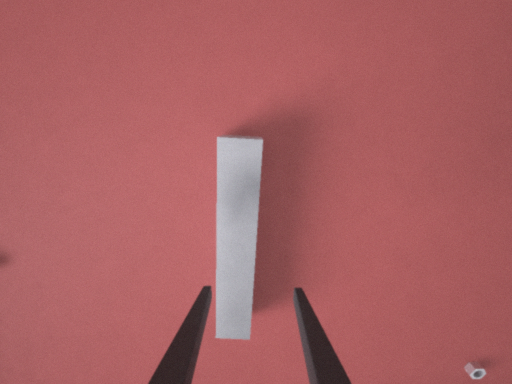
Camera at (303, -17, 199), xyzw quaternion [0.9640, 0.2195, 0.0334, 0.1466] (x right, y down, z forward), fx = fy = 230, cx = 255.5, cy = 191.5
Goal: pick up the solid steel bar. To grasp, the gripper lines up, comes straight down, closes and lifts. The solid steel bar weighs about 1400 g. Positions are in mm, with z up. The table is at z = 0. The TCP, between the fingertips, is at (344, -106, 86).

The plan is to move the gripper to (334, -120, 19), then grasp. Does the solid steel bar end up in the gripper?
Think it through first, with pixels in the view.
Open fingertips: (209, 245) and (264, 247)
Their height above the table: 19 mm
Way in: clear.
The fingers overlap it by 11 mm from their tips.
Width at the pads: 33 mm
Once gripped, the pads press on it head-on.
Weight: about 1400 g
Center of mass: (237, 244), 1 mm horizontally from the middle of where it's gripped
The pads can hold that.
Answer: Yes

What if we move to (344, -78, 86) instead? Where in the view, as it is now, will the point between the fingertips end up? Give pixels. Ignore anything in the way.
(274, 254)

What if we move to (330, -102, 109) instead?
(229, 309)

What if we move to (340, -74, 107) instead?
(272, 271)

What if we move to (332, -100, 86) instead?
(239, 277)
